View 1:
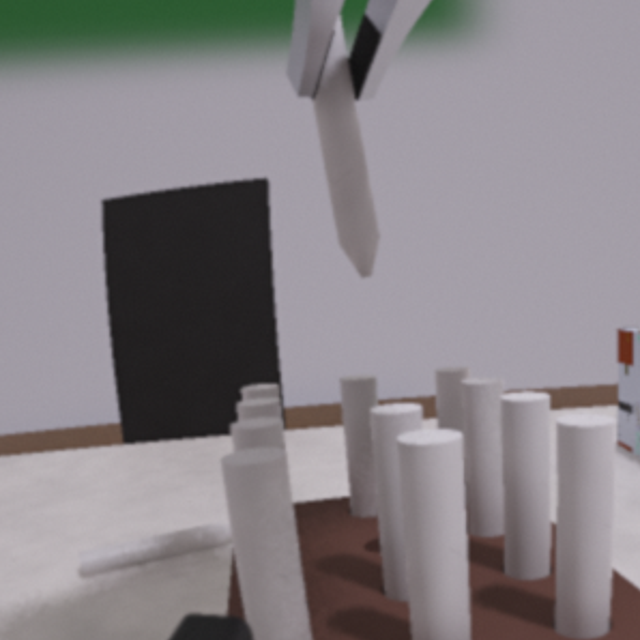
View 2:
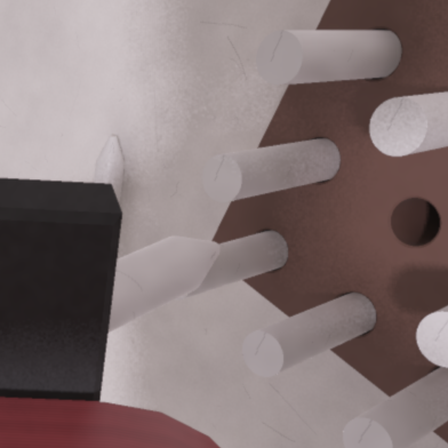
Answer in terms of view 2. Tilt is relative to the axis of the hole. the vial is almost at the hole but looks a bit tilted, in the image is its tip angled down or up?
its tip is angled up.
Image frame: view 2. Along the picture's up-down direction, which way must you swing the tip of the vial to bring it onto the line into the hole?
Downward
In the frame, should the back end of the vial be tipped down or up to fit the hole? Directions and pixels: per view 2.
up
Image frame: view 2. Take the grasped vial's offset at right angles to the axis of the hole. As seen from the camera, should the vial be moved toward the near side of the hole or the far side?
near
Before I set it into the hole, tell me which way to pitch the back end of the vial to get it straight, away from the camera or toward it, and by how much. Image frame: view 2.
Toward the camera by 5.2°
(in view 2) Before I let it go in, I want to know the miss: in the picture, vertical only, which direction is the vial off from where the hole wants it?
Up
